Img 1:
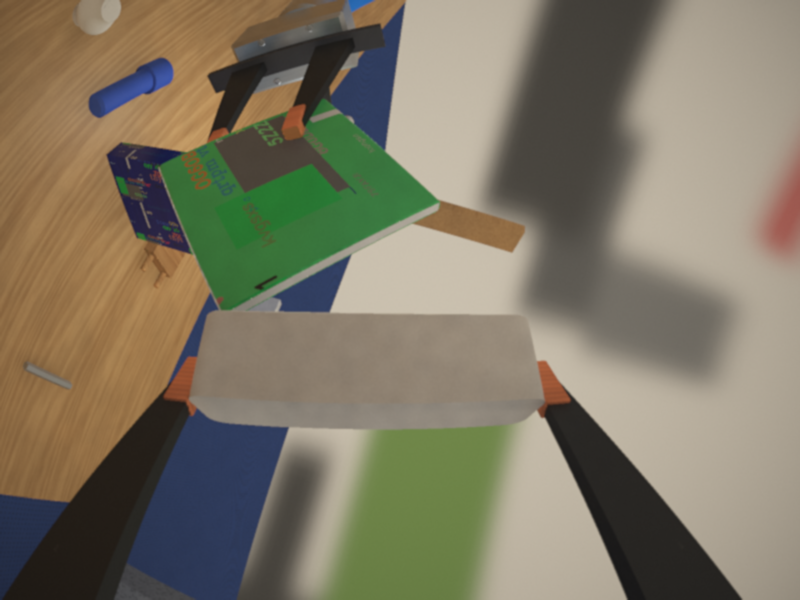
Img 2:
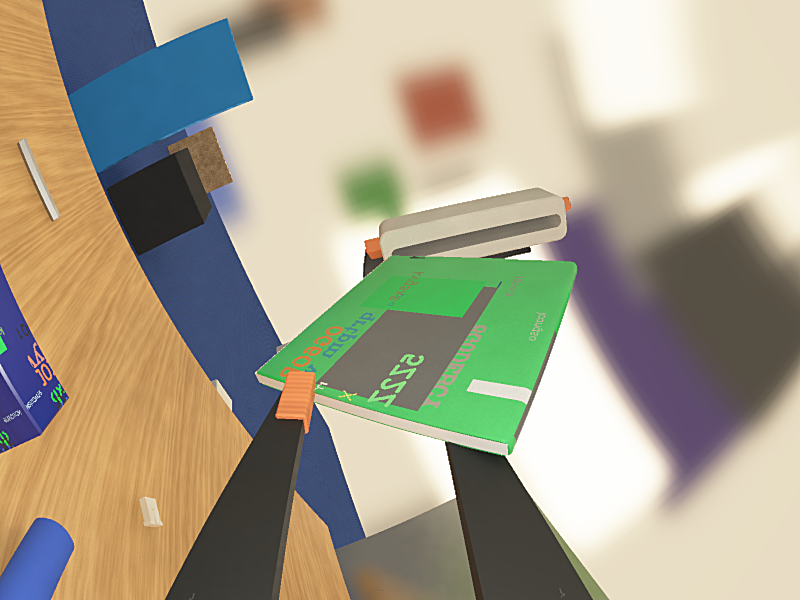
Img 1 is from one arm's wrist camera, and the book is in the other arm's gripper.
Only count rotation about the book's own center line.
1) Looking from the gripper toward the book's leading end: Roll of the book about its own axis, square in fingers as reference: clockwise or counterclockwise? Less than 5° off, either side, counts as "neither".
counterclockwise

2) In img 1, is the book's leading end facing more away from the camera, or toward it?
toward

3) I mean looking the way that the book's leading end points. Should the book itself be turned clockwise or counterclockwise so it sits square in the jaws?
clockwise

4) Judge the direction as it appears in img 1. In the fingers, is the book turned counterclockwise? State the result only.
no

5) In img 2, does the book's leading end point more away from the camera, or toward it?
away

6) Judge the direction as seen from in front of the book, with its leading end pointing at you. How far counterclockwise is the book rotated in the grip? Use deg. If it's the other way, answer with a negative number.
-17.8
